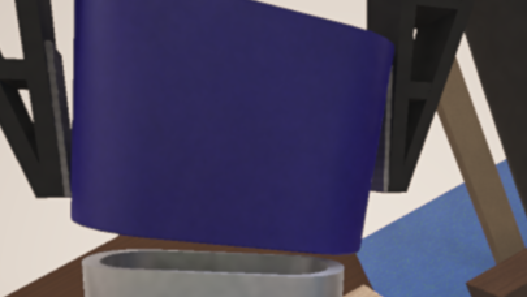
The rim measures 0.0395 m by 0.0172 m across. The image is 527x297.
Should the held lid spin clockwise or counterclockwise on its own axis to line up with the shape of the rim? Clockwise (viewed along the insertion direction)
clockwise
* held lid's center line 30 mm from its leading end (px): (245, 32)
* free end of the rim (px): (217, 261)
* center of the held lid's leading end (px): (225, 233)
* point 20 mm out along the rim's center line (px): (215, 125)
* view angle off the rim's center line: 79 degrees
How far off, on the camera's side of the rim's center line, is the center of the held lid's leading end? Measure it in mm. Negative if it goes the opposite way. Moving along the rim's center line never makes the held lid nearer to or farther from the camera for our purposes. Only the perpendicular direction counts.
-5.4
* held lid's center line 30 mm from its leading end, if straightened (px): (224, 30)
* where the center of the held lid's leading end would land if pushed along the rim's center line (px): (225, 255)
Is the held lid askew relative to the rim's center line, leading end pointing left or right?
left
